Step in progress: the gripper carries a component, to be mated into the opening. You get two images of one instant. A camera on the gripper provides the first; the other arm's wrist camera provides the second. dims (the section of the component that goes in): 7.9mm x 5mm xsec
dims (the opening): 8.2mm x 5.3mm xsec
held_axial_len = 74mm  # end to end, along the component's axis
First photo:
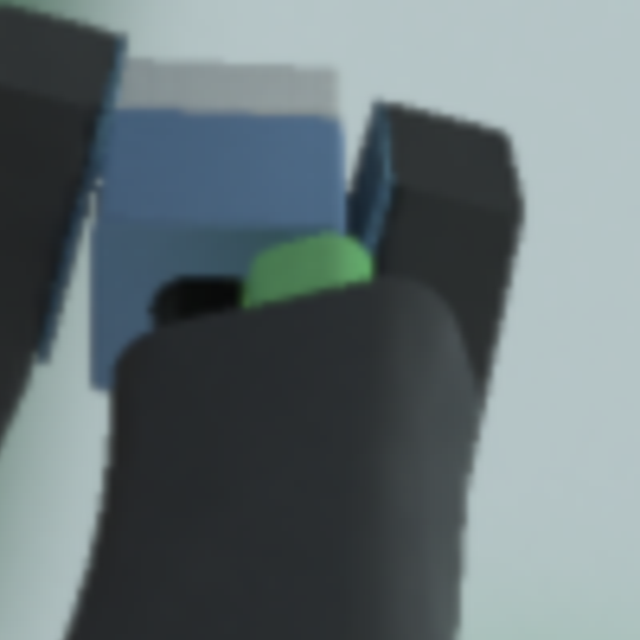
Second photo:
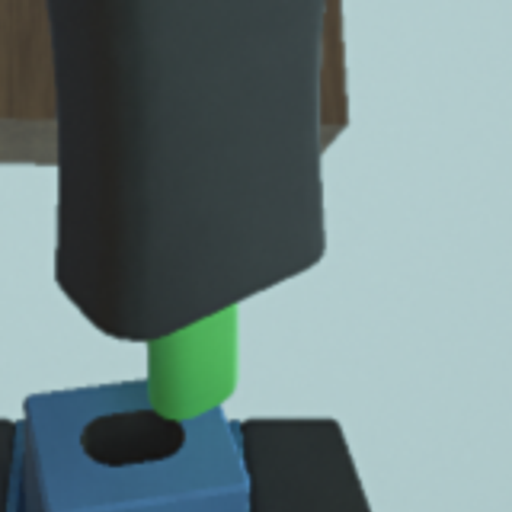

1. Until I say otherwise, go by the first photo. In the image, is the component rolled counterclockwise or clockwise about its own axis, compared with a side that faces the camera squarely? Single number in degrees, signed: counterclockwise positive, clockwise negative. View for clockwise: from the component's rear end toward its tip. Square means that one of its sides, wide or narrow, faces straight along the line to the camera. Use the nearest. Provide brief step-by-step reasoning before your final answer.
Across its tip, its midline runs from (251, 286) to (369, 257)
Square to the camera, that would run from (248, 264) to (371, 280)
So it's rolled about 24° counterclockwise
So: +24
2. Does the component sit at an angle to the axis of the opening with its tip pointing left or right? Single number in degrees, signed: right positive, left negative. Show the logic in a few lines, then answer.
Tip at (310, 272)
30 mm back along its center line: (274, 554)
If it were straight, that would be at (308, 561)
The difference has a component of 33.8 px left
At about 18.91 px/mm, that's 33.8 / 18.91 = 1.8 mm
Its rear end leans asin(1.8 / 30) = 3° that way, so its tip points right
So: +3
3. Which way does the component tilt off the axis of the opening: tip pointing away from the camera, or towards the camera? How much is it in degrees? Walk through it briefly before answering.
If it were straight, the component would be seen about 30° from end-on
It's seen about 30° from end-on
Its rear end leans 30 - 30 = 0°
So: 0°
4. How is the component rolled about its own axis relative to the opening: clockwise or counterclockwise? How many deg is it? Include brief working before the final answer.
Across its tip, its midline runs from (251, 286) to (369, 257)
Matched to the opening, that would run from (248, 267) to (371, 276)
So it's rolled about 20° counterclockwise
So: counterclockwise, 20°
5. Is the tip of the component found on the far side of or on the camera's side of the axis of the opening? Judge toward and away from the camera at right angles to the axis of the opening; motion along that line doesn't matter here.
camera's side
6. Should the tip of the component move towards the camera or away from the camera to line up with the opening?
away
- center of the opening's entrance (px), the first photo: (215, 313)
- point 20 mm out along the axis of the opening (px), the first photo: (202, 497)
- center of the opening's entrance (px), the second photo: (133, 437)
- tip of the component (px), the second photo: (193, 391)
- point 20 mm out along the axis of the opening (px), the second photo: (140, 239)
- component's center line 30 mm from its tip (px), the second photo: (189, 86)
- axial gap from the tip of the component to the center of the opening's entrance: 0.4 mm
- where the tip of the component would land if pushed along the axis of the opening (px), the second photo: (192, 395)
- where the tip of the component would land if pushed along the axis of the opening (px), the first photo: (310, 269)
